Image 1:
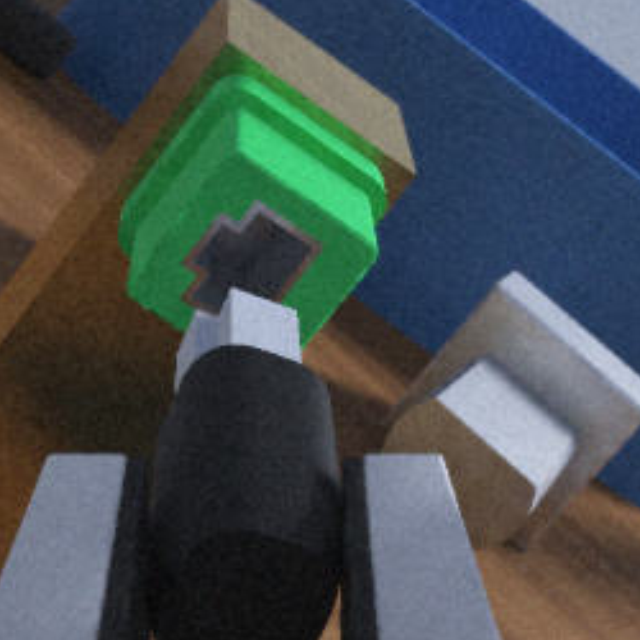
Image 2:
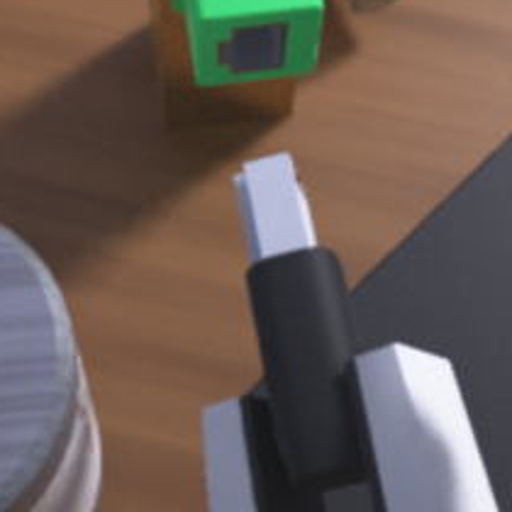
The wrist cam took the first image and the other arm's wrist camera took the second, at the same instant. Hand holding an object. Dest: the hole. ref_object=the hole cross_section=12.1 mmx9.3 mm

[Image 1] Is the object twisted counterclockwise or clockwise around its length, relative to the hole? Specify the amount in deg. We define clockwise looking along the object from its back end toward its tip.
14° counterclockwise
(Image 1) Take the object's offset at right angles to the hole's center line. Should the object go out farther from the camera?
Yes
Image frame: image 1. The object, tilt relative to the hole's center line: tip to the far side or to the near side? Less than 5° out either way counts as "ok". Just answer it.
ok
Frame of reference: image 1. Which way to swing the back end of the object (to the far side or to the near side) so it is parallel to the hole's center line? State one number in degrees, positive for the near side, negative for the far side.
1
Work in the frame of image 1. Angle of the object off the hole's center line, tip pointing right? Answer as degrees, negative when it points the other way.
-1
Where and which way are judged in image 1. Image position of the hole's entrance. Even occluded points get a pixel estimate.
(251, 272)
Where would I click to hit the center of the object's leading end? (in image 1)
(241, 350)
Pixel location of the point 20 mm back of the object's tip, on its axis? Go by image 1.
(243, 455)
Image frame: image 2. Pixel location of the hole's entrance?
(258, 48)
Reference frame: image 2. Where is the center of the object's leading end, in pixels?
(273, 172)
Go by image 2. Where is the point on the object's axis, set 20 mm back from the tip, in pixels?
(301, 303)
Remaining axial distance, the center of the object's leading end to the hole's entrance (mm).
21.7 mm
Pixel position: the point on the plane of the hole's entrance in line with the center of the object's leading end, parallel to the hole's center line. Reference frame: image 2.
(249, 49)
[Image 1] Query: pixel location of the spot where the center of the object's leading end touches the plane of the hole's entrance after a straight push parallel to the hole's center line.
(242, 263)
